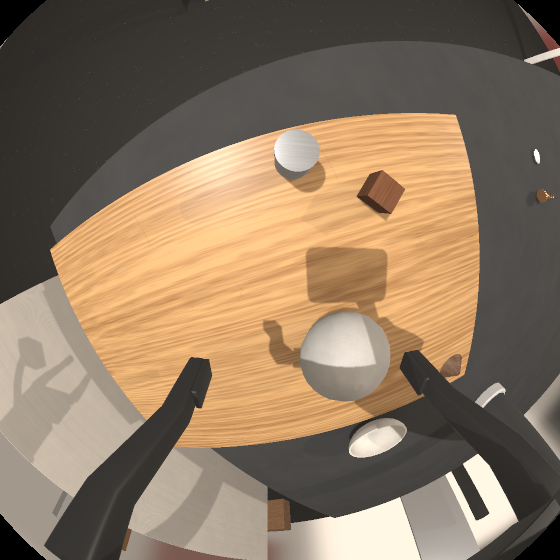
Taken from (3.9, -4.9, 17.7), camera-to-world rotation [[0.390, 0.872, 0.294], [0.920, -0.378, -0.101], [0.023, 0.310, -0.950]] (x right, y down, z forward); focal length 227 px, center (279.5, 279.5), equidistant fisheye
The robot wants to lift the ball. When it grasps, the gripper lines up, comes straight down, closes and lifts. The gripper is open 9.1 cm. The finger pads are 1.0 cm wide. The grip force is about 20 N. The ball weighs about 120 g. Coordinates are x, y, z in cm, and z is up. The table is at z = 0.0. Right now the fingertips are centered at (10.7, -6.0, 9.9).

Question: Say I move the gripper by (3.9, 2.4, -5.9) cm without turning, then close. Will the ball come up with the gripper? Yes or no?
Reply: Yes

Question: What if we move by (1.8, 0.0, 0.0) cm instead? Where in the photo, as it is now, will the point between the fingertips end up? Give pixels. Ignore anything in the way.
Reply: (324, 392)

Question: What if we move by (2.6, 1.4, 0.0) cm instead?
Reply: (353, 391)

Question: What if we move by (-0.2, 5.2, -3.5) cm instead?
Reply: (383, 292)

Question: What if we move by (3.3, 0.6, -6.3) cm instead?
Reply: (322, 341)
